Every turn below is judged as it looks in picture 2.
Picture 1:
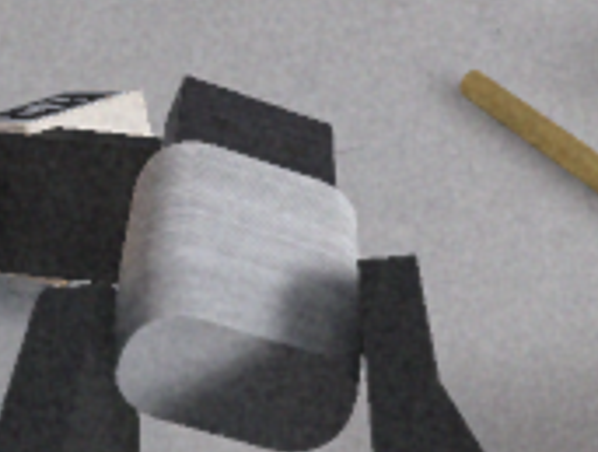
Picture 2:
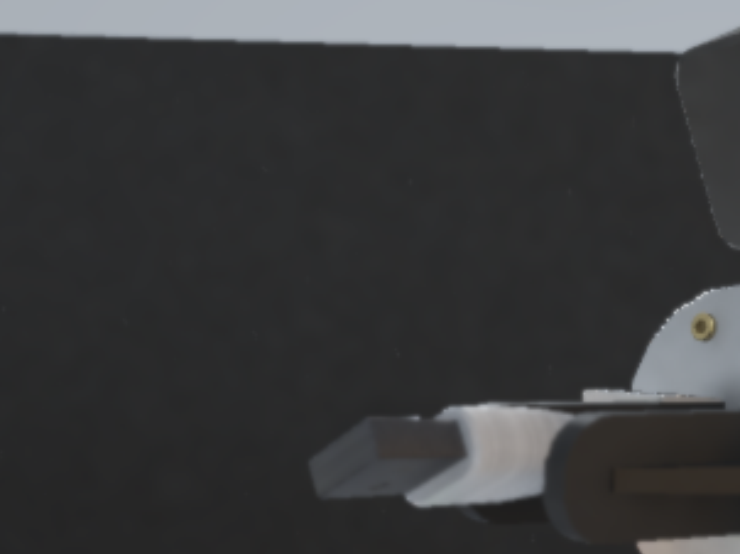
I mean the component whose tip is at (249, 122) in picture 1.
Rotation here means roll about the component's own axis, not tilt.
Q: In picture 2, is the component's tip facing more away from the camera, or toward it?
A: Toward
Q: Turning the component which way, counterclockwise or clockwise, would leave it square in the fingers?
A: Clockwise
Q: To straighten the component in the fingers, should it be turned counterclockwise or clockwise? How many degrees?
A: Clockwise, 27 degrees
